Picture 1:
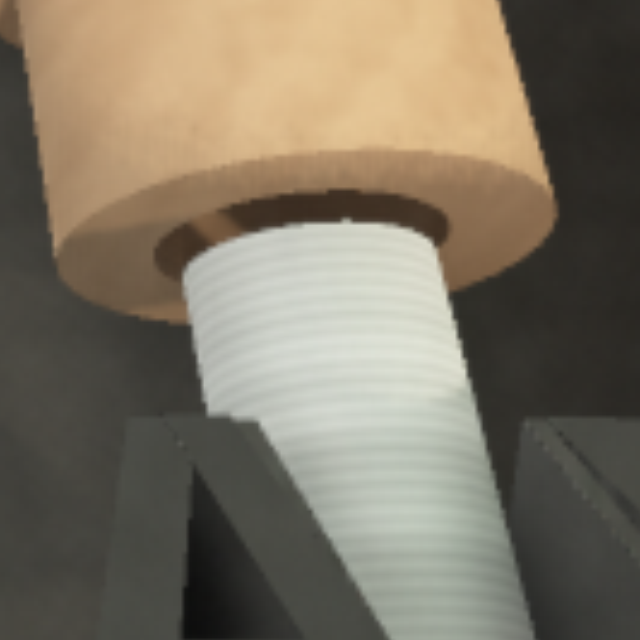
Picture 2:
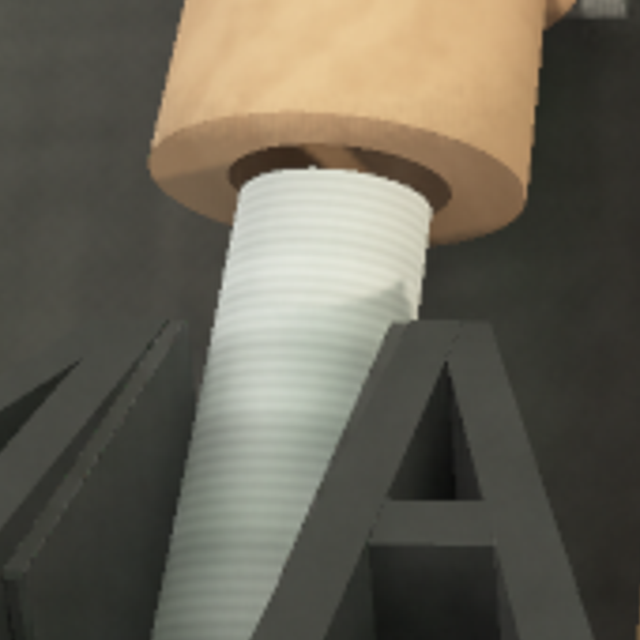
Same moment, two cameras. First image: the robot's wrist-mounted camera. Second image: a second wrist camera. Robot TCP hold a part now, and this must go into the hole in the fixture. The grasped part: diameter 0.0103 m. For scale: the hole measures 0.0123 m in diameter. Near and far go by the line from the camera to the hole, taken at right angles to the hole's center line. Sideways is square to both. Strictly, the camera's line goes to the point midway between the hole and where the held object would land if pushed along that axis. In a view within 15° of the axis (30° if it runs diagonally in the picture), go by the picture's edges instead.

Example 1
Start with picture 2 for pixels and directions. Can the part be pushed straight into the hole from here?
Yes. It's lined up and straight, so guide it straight in.
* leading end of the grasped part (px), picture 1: (307, 268)
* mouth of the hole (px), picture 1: (298, 244)
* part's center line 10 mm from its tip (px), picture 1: (360, 506)
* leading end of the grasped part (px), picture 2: (336, 204)
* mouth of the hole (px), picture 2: (340, 186)
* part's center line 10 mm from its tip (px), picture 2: (306, 389)
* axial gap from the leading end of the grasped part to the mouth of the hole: 1 mm
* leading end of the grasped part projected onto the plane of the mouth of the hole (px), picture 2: (339, 184)
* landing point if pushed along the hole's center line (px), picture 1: (301, 242)
